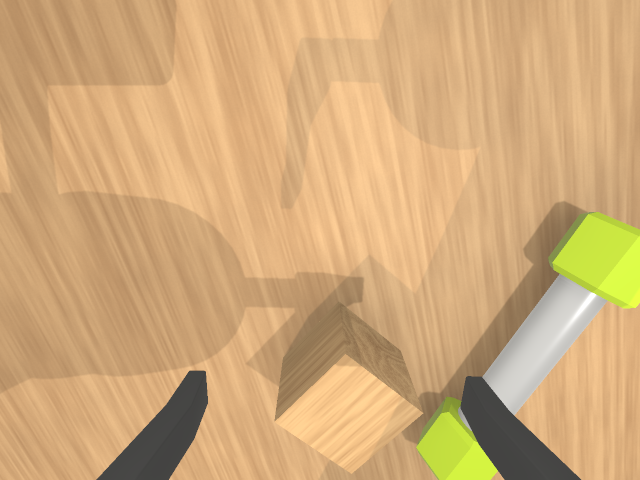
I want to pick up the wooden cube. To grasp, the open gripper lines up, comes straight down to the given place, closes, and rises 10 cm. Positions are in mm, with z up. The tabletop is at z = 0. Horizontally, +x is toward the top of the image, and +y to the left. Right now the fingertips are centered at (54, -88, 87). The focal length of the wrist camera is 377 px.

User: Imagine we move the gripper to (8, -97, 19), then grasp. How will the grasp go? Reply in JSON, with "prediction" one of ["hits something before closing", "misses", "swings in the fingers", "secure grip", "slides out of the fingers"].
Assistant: {"prediction": "secure grip"}
